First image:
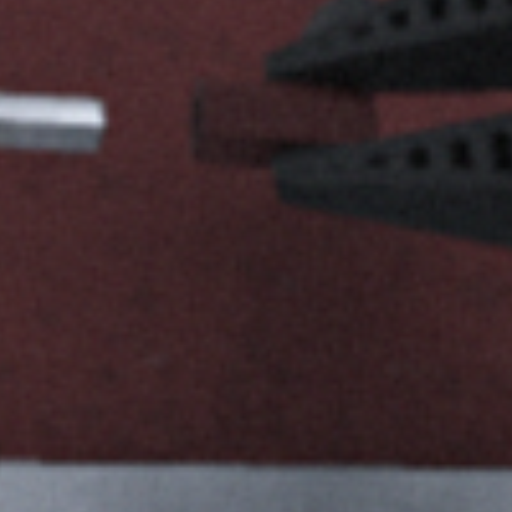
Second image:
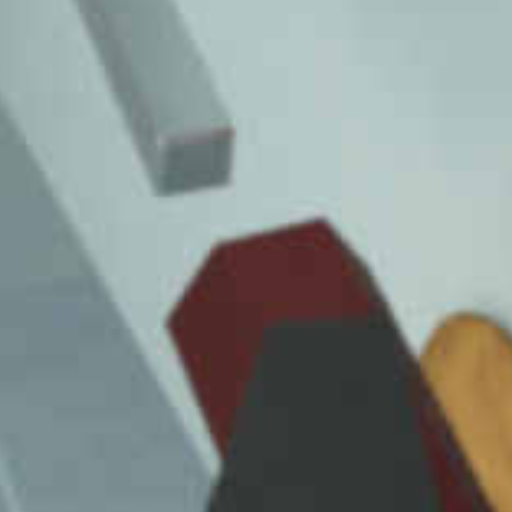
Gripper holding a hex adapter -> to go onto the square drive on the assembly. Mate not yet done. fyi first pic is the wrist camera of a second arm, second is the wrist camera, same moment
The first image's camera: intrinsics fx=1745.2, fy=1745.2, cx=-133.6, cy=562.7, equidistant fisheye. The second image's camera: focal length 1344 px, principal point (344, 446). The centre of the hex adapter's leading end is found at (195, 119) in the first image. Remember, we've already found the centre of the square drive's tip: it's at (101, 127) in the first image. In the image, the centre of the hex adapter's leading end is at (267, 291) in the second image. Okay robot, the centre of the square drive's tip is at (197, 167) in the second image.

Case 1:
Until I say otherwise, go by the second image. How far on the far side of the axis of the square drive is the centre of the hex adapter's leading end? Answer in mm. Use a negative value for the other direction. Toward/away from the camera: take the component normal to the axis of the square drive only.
-3
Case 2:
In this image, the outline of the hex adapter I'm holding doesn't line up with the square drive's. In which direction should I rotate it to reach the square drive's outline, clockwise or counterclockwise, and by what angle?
Clockwise, 4.5°.
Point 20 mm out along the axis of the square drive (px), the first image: (218, 135)
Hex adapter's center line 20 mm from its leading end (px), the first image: (309, 129)
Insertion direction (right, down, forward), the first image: [-1.00, -0.04, -0.01]
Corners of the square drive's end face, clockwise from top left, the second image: (164, 146), (231, 136), (227, 186), (163, 197)
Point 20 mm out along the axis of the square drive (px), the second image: (283, 359)
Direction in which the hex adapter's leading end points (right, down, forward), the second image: [-0.36, -0.79, 0.50]
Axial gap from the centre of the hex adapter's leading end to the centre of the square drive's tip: 16 mm
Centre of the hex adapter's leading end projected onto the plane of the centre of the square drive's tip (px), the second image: (196, 135)
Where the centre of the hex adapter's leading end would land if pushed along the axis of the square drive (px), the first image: (100, 112)
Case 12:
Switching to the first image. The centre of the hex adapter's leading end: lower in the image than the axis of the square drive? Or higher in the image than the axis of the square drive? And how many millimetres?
2 mm higher
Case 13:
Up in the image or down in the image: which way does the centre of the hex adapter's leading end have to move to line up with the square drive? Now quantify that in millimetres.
2 mm down
